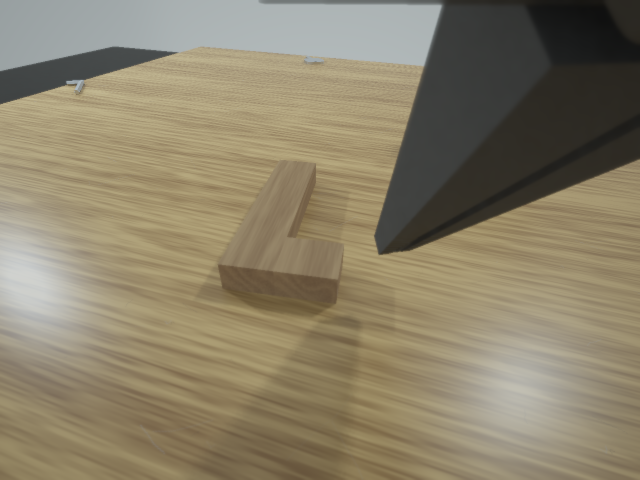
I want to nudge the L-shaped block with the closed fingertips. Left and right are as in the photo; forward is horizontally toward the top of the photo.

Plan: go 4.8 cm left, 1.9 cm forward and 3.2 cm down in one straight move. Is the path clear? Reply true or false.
false
